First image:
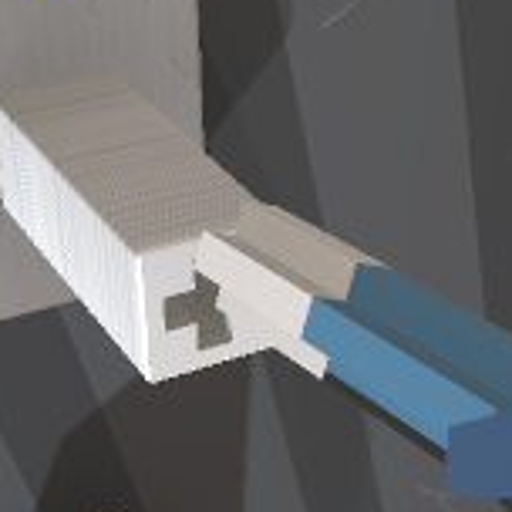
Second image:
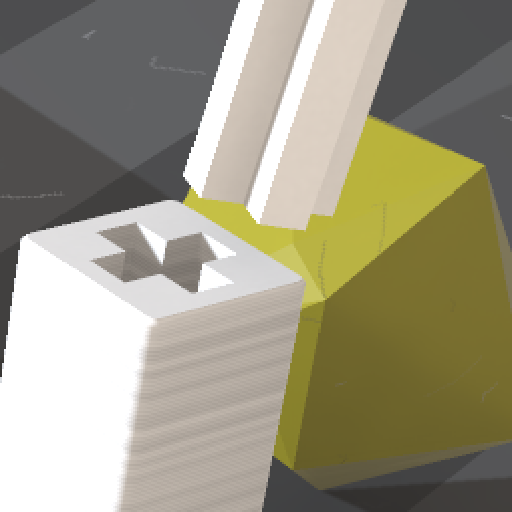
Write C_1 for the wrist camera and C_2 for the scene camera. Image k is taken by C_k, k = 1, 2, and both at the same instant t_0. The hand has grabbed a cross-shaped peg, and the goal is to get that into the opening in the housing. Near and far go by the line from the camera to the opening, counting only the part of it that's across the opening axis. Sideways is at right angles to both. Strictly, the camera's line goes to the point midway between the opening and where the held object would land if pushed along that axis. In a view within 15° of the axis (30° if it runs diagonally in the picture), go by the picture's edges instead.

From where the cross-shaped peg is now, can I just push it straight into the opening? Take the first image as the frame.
Not yet. Swing the cross-shaped peg's tail end 7 degrees left and 5 degrees farther from the camera, pivoting on its tip. Turn it 23 degrees counterclockwise, as seen from its tail end. Shift the cross-shaped peg 5.8 mm left and 5.0 mm farther from the camera. Then slide it straight in.
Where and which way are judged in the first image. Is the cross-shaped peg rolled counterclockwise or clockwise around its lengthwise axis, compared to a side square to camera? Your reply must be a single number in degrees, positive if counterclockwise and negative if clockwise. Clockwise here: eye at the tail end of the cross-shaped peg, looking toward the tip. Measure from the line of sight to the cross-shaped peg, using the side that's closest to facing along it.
19
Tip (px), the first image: (246, 256)
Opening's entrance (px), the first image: (213, 301)
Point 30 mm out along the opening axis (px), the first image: (356, 450)
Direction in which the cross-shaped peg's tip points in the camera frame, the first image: [-0.56, -0.39, 0.73]
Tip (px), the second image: (258, 195)
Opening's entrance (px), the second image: (163, 257)
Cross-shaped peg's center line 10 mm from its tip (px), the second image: (297, 78)
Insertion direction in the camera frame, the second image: [-0.09, 0.83, 0.56]
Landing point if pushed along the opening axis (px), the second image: (248, 248)
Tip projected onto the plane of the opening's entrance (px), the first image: (225, 237)
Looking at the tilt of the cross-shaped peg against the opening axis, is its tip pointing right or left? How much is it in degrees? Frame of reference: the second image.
8 degrees left
